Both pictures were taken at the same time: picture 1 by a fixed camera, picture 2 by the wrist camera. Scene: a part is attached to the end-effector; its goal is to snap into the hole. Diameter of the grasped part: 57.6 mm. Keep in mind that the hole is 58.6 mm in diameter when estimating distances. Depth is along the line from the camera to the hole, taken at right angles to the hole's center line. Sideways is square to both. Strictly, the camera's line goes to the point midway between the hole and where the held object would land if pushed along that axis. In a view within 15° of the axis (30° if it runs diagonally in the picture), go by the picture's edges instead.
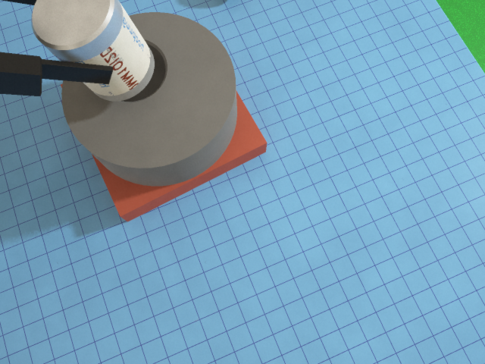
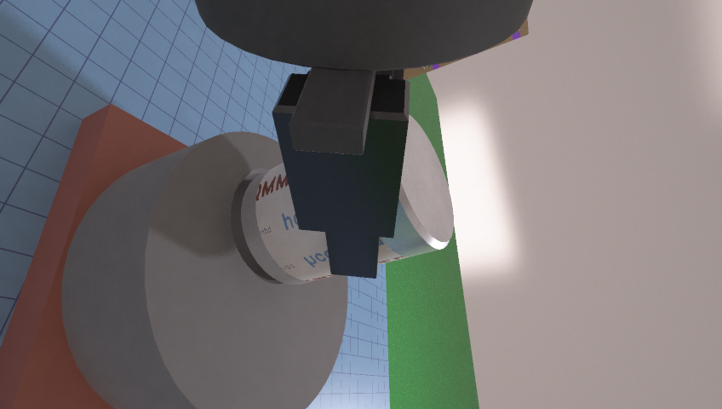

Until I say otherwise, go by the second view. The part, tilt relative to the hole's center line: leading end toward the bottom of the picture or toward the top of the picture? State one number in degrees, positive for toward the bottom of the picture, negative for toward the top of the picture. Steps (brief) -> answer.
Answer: Leading end at (286, 227)
50 mm back along its center line: (370, 196)
If it were straight, that would be at (378, 206)
The difference has a component of 11.5 px toward the top of the picture
At about 2.31 px/mm, that's 11.5 / 2.31 = 5.0 mm
Its rear end leans asin(5.0 / 50) = 6° that way, so its leading end points toward the bottom of the picture
=> 6
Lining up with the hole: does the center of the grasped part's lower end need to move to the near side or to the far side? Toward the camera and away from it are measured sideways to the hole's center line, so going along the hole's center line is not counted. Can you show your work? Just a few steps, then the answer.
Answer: The second view: leading end at (286, 227), hole at (275, 224)
The first view: leading end at (121, 70), hole at (130, 69)
Let g be the gap along the axis, d the offset away from the second view's camera, and s the offset downward in the second view
s ≈ 2.5 mm
In the second view it looks 5.1 mm out along the axis: 0.79 g + 0.62 d - 0.01 s = 5.1
In the first view it looks -6.9 mm across the axis (right is positive): 0.9 d + 0.44 s = -6.9
Solving: g = 13.5 mm, d = -8.9 mm
=> Far side
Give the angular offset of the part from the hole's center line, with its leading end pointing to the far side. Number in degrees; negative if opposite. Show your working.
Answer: If it were straight, the part would be seen about 54° from end-on
It's seen about 48° from end-on
Its rear end leans 54 - 48 = 6° to the near side, so its leading end points to the far side
=> 6
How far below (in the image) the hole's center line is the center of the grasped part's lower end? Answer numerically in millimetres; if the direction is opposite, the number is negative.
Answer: 2.5
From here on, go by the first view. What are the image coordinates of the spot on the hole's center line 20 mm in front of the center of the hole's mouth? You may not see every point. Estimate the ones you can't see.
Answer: (124, 56)
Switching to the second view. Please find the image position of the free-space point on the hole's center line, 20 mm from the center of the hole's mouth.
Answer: (306, 217)
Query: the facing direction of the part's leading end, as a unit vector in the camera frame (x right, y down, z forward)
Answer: [-0.82, 0.30, 0.49]
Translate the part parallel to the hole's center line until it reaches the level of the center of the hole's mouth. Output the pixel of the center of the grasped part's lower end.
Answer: (265, 231)
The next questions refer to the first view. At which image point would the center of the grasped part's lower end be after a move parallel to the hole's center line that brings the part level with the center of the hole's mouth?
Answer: (126, 78)
